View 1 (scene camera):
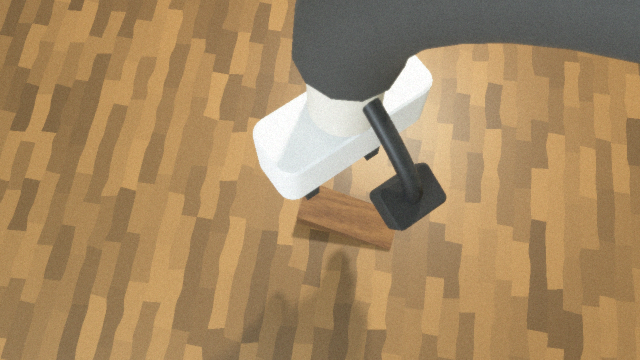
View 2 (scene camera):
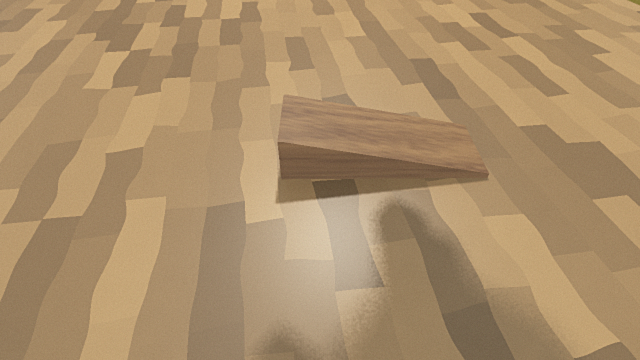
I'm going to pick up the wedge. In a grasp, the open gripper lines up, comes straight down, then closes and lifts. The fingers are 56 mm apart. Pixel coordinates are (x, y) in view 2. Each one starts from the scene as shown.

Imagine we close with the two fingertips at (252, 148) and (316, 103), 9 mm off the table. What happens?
It slips out as the fingers close.

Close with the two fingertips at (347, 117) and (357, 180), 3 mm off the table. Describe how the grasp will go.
It's held firmly, and lifts cleanly.

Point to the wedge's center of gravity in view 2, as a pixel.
(355, 140)

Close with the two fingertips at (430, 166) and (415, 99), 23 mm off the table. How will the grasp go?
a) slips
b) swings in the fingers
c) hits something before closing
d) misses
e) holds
d

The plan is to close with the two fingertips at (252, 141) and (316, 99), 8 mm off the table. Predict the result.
It slips out as the fingers close.

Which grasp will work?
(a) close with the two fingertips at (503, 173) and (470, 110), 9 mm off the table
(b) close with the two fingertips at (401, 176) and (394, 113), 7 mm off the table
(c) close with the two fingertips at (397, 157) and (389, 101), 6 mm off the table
(b)

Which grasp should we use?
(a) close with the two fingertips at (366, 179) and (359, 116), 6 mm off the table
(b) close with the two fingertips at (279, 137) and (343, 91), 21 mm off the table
(a)

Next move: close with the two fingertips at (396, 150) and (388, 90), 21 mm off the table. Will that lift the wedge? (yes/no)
no

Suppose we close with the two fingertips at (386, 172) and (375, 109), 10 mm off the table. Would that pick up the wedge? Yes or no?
Yes

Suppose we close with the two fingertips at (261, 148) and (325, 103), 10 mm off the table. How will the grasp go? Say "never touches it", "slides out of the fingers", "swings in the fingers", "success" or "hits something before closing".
slides out of the fingers

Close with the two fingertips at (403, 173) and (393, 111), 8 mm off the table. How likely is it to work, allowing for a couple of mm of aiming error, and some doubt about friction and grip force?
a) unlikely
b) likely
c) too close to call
b
